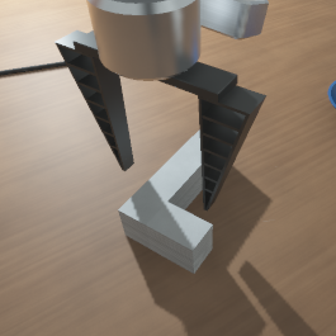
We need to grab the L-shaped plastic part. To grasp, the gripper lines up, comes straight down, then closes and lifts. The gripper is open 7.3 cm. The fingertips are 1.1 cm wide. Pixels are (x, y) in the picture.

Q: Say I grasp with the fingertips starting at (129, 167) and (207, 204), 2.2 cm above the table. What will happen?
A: It's held firmly, and lifts cleanly.
